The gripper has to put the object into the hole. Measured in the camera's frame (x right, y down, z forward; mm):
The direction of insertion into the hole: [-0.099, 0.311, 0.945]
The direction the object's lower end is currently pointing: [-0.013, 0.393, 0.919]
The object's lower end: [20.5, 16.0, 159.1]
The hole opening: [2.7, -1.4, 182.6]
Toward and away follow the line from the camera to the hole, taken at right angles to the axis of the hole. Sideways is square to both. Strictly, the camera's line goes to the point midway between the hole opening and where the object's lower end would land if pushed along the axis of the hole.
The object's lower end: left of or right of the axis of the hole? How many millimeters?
Right, 26 mm
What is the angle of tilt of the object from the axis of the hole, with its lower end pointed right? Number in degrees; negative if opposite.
7
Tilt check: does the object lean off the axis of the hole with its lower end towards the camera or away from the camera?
Towards
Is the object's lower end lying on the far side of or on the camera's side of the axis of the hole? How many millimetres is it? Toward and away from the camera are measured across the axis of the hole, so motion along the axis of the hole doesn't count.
Camera's side, 12 mm
